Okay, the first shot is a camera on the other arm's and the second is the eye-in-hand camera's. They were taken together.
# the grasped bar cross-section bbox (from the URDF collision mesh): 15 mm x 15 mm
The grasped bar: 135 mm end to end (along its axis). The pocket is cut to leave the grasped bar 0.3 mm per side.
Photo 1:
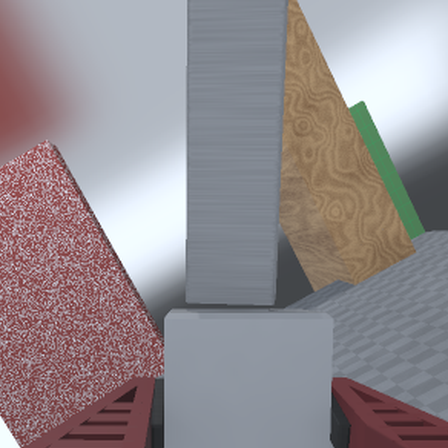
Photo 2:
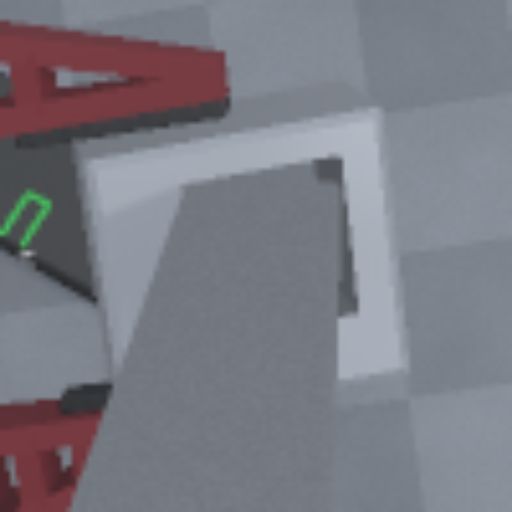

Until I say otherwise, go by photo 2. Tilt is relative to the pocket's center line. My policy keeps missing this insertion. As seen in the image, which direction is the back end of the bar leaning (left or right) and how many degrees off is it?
Left, 9 degrees
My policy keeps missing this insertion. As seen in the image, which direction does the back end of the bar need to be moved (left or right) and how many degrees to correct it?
Right, 9 degrees
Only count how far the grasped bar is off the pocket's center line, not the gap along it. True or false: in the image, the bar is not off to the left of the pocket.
False
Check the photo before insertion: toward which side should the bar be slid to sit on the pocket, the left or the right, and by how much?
The right, 1.3 mm
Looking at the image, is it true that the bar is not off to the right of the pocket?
Yes
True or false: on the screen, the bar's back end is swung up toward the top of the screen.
False
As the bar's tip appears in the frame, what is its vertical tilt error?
Tip tilted up
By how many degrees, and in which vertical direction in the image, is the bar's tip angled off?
2° up
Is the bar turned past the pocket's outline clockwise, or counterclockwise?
clockwise
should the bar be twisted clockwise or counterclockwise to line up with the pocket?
counterclockwise
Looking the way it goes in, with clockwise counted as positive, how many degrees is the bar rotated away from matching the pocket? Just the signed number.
+9
